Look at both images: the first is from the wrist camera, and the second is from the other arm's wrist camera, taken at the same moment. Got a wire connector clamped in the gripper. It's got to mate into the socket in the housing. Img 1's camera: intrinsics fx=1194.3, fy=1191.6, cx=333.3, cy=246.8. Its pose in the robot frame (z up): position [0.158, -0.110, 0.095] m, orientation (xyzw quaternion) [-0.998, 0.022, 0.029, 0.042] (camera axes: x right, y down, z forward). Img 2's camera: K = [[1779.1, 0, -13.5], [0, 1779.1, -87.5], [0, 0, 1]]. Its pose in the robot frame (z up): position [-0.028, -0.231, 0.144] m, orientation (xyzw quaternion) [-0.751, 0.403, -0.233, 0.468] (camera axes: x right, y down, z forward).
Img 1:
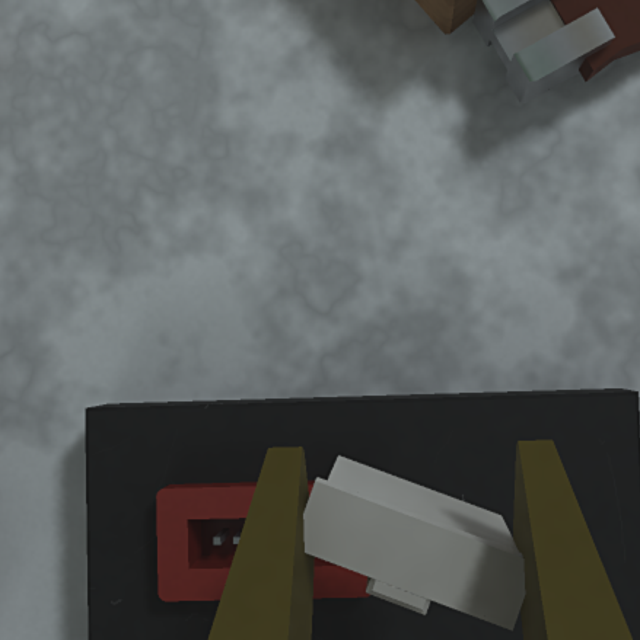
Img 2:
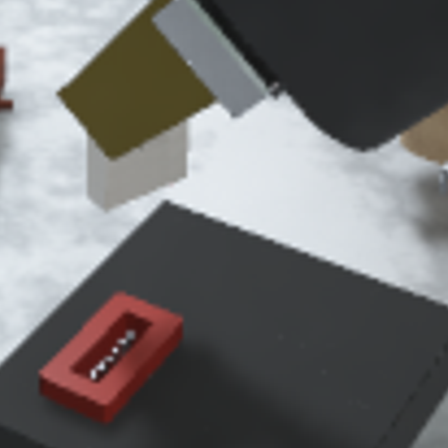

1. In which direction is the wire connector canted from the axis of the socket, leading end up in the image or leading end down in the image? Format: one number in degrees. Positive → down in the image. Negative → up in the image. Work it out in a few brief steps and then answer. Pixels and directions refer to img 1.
Leading end at (410, 509)
10 mm back along its center line: (411, 529)
If it were straight, that would be at (411, 526)
The difference has a component of 3.5 px down in the image
At about 12.87 px/mm, that's 3.5 / 12.87 = 0.3 mm
Its back end leans asin(0.3 / 10) = 2° that way, so its leading end points up in the image
Answer: -2
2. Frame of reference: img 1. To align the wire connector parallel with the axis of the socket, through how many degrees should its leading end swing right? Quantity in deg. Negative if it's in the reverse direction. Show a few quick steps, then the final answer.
Leading end at (410, 509)
10 mm back along its center line: (411, 529)
If it were straight, that would be at (411, 526)
The difference has a component of 0.5 px right
At about 12.72 px/mm, that's 0.5 / 12.72 = 0.0 mm
Its back end leans asin(0.0 / 10) = 0° that way
Answer: 0
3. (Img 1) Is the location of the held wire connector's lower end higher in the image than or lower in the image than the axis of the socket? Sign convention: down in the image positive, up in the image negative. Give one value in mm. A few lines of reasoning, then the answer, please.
Leading end at (410, 509), socket at (263, 542)
Gap along the axis ≈ 16.3 mm
Pushed straight in, it lands at (410, 487)
Its miss has a component of 56.3 px up in the image
Scale that way ≈ 10.04 px/mm
Offset = 56.3 / 10.04 = 5.6 mm
Answer: -5.6
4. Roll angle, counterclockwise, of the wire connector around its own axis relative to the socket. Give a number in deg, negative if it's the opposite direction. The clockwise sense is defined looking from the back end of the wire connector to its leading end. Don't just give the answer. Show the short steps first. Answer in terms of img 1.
Across its leading end, its midline runs from (330, 479) to (492, 539)
Matched to the socket, that would run from (325, 511) to (497, 507)
So it's rolled about 22° clockwise
Answer: -22
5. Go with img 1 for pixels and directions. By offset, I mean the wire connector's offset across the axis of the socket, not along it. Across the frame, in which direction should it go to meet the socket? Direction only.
left
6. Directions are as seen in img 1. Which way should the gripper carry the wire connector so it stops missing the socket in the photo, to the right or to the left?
It should carry it to the left.
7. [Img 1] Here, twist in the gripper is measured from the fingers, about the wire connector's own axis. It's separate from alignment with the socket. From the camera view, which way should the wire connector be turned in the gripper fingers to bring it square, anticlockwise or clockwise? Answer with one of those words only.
anticlockwise
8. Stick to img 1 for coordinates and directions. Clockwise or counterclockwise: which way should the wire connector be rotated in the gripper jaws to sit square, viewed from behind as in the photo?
Counterclockwise
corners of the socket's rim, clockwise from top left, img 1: (187, 519), (339, 515), (341, 565), (188, 569)
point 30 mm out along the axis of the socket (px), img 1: (217, 606)
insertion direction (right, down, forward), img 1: [0.06, 0.08, 0.99]
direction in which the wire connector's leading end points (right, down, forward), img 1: [0.06, 0.06, 1.00]
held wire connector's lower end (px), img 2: (136, 188)
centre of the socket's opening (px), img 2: (112, 346)
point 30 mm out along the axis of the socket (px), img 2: (113, 173)
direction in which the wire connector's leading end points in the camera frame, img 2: [0.00, 0.88, 0.47]
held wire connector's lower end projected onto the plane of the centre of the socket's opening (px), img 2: (135, 277)
